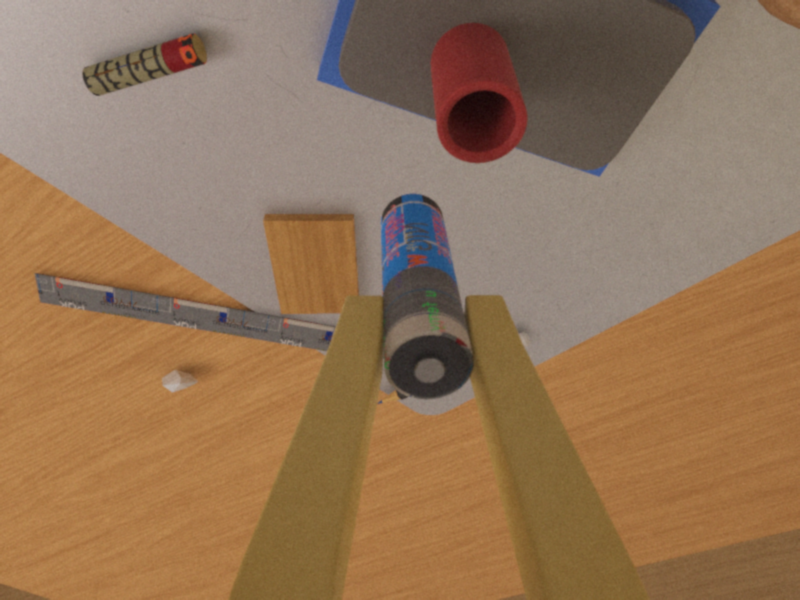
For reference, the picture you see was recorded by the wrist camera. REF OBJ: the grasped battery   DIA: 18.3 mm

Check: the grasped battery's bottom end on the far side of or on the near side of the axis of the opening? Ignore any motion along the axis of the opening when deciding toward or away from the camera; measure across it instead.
far side

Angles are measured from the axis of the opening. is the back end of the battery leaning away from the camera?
no

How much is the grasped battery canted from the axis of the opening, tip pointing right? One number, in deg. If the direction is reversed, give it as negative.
-3

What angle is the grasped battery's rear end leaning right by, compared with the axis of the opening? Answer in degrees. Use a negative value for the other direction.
3

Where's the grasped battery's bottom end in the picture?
(412, 221)

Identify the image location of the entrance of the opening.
(482, 125)

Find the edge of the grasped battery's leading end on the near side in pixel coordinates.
(407, 193)

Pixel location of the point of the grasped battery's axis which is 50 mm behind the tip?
(424, 323)

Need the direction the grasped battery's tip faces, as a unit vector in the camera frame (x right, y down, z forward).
[-0.04, -0.56, 0.83]

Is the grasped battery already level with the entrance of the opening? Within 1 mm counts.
no

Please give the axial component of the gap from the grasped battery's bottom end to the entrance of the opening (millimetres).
17.4 mm

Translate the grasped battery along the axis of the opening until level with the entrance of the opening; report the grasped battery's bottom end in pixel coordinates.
(410, 187)

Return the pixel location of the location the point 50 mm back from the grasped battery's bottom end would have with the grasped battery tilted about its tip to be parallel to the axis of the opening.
(416, 354)

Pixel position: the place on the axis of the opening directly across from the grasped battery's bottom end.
(488, 158)

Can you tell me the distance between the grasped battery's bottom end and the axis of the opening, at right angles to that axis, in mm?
29.3 mm

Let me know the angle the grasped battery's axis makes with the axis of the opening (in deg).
11°
